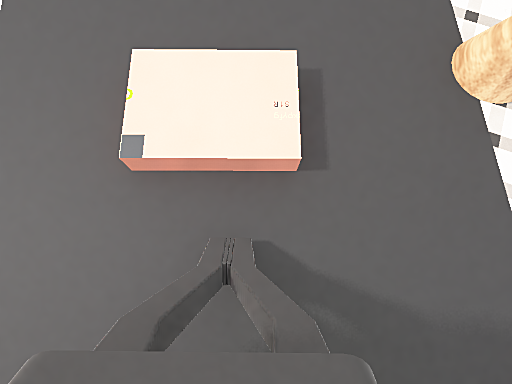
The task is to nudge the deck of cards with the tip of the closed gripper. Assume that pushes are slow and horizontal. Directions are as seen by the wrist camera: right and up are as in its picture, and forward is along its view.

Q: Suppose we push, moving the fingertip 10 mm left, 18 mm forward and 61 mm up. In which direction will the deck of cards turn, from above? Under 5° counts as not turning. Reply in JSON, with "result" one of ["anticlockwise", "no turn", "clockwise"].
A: {"result": "no turn"}
